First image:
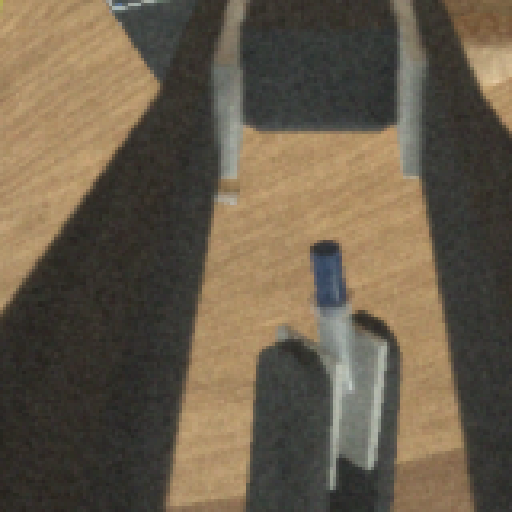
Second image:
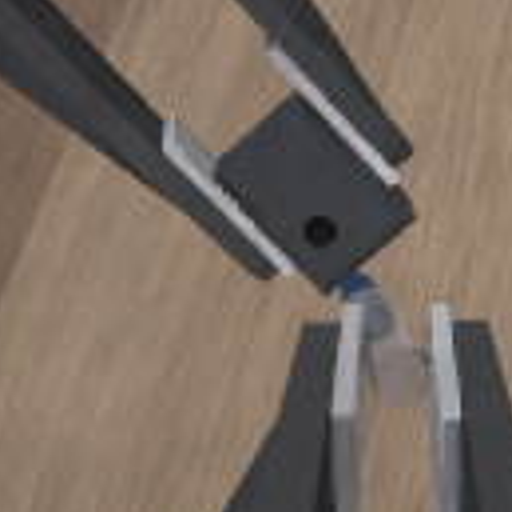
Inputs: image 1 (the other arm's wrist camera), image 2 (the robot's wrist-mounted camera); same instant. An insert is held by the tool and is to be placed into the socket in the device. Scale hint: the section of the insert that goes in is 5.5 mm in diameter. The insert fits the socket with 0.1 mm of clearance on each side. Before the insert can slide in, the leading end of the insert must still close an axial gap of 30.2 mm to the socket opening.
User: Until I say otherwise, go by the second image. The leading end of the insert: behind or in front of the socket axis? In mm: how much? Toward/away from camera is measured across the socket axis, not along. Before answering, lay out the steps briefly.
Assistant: The second image: leading end at (357, 289), socket at (320, 231)
The first image: leading end at (325, 248), socket at (301, 94)
Let g be the gap along the axis, d the offset away from the second image's camera, and s the offset to the right in the second image
s ≈ 5.2 mm
In the second image it looks 8.5 mm out along the axis: 0.28 g + 0.96 d - 0.05 s = 8.5
In the first image it looks 27.5 mm out along the axis: 0.94 g - 0.26 d - 0.2 s = 27.5
Solving: g = 30.4 mm, d = 0.2 mm
So: 0.2 mm behind
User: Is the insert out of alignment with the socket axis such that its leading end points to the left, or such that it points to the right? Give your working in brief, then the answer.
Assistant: Leading end at (357, 289)
30 mm back along its center line: (398, 369)
If it were straight, that would be at (366, 371)
The difference has a component of 31.7 px to the right
At about 8.27 px/mm, that's 31.7 / 8.27 = 3.8 mm
Its back end leans asin(3.8 / 30) = 7° that way, so its leading end points to the left
So: Left
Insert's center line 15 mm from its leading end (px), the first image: (333, 313)
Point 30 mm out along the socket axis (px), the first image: (302, 256)
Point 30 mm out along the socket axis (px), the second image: (321, 289)
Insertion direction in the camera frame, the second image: [-0.09, -0.22, 0.97]
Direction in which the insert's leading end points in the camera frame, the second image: [-0.21, -0.22, 0.95]
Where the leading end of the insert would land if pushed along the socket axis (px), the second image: (350, 231)
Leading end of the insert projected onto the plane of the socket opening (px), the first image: (325, 87)
